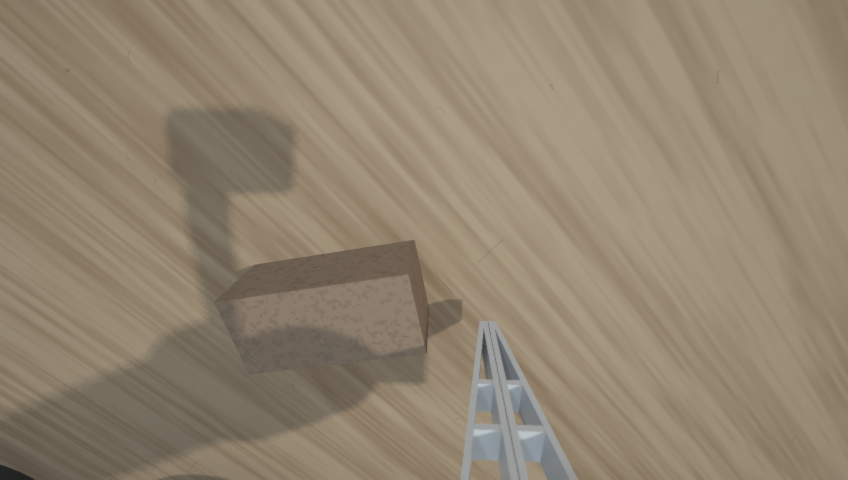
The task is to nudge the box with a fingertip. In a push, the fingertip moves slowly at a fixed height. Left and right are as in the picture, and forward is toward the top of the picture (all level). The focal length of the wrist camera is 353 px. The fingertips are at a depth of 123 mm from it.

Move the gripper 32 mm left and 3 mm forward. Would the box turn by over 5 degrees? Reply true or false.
false

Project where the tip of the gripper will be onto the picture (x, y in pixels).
(396, 324)

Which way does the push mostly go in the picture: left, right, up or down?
left

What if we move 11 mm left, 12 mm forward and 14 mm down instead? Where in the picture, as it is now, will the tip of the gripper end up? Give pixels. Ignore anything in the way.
(455, 280)

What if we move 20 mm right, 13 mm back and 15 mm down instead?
(530, 336)
